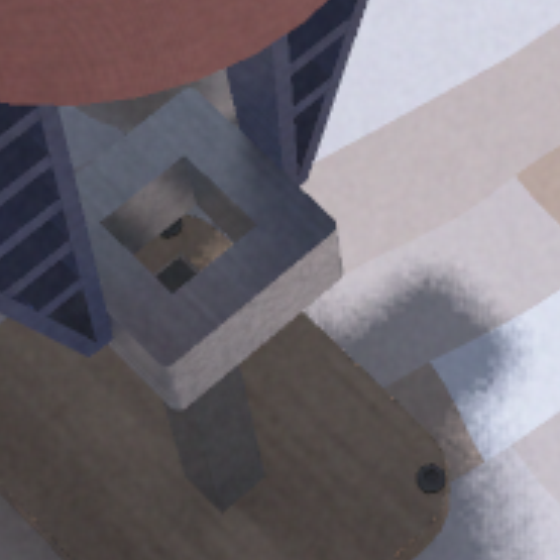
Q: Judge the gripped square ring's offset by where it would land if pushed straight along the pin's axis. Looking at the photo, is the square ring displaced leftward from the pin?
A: No

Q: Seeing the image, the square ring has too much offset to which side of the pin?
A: The right

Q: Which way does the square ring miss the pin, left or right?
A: right

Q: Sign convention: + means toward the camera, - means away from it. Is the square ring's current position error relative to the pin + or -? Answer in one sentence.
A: The error is -.

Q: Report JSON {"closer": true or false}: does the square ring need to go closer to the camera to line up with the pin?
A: {"closer": true}

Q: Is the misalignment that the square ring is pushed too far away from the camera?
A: Yes
